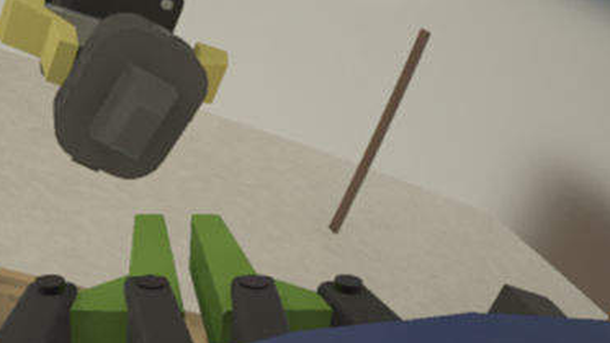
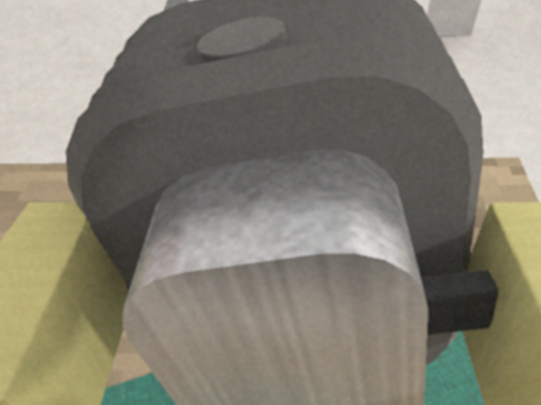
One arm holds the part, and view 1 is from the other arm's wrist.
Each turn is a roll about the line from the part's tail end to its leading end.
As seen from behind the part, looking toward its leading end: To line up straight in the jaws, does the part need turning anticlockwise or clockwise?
Clockwise
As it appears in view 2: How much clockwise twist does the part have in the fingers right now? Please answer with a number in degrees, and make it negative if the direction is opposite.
-11
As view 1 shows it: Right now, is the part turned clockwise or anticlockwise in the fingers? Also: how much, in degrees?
Clockwise, 11 degrees
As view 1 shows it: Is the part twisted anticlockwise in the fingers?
No
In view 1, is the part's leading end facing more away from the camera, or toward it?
Toward
